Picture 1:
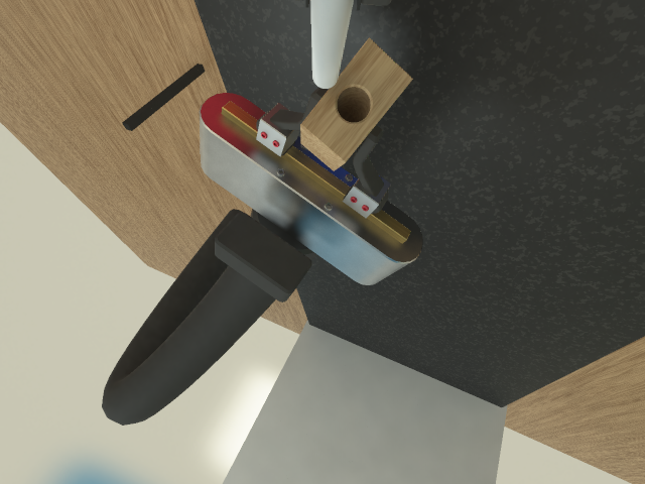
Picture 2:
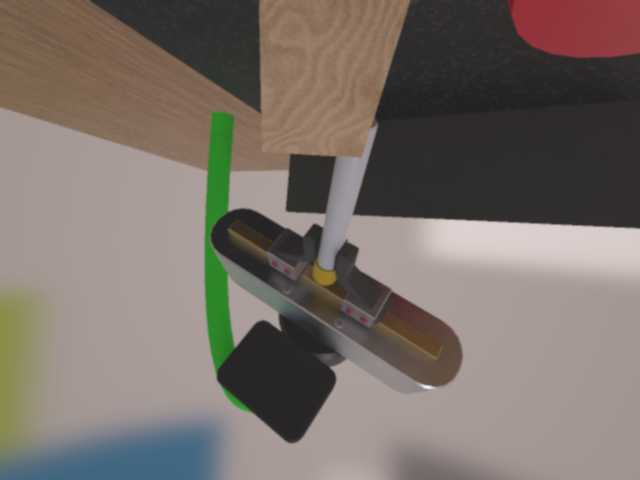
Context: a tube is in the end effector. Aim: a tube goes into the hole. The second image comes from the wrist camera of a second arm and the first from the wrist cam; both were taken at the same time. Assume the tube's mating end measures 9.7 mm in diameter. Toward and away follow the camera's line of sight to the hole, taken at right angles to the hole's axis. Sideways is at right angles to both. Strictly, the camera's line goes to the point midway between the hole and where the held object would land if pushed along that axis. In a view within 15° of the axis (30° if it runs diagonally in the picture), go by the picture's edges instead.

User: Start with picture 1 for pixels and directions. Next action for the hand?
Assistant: Shift the tube 13.9 mm to the right and 4.6 mm nearer to the camera. Then push it straight in.
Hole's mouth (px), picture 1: (354, 104)
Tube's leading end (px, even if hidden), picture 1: (325, 75)
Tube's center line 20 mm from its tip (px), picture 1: (327, 53)
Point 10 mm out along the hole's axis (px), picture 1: (358, 96)
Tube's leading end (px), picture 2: (361, 119)
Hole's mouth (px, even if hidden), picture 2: (309, 105)
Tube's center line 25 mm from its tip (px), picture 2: (345, 184)
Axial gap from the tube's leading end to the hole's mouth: 2.9 mm
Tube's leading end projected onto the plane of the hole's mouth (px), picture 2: (363, 110)
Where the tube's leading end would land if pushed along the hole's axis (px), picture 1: (324, 78)
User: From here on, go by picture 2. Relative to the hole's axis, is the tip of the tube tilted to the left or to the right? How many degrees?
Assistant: 2 degrees left
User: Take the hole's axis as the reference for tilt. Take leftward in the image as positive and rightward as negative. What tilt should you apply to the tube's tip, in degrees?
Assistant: -2°
